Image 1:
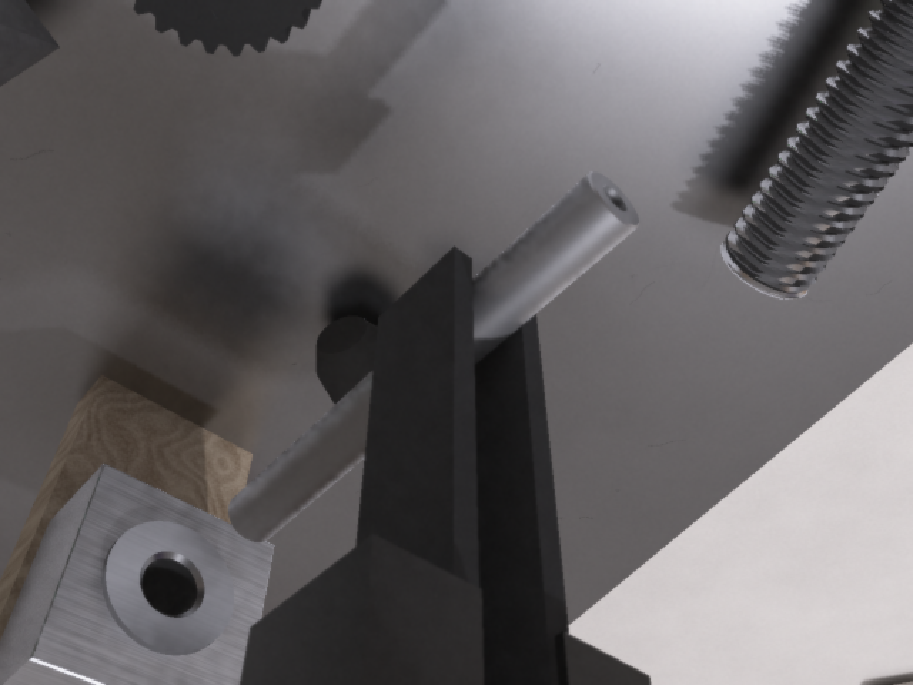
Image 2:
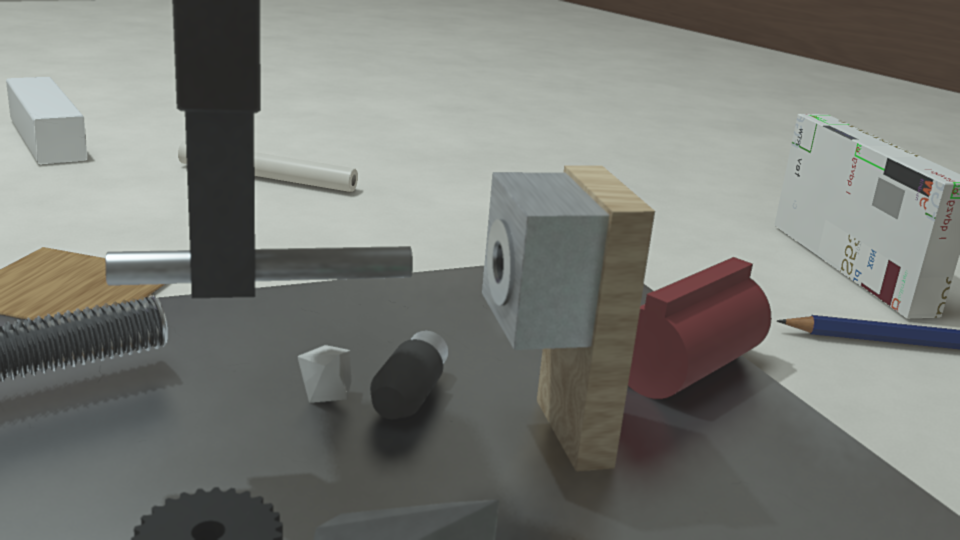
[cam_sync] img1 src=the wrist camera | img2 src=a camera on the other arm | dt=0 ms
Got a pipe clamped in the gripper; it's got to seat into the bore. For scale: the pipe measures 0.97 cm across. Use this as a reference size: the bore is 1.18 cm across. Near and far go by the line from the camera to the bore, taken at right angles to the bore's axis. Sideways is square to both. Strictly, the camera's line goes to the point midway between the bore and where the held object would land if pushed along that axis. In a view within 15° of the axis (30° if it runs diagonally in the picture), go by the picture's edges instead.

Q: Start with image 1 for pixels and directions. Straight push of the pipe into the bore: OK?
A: Yes. It's lined up and straight, so guide it straight in.

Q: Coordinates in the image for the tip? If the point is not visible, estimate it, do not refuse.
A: (252, 517)

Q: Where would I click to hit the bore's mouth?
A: (172, 583)

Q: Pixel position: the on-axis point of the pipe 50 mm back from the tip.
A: (433, 358)

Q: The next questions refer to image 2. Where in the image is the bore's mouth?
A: (498, 262)

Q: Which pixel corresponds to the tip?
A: (410, 261)

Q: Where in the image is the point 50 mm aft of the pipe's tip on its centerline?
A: (242, 265)

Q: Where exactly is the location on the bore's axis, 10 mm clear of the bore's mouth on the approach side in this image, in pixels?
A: (467, 263)

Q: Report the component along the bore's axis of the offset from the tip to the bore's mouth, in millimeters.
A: 28.0 mm

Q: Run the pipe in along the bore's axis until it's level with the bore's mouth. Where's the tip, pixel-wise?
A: (498, 259)

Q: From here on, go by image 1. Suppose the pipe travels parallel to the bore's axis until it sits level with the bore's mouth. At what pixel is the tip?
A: (171, 587)
